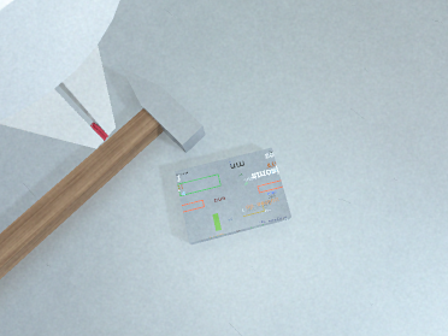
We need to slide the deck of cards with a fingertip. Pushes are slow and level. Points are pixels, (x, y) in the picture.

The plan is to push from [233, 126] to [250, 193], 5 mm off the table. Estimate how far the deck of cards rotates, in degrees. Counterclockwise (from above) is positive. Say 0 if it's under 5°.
-28
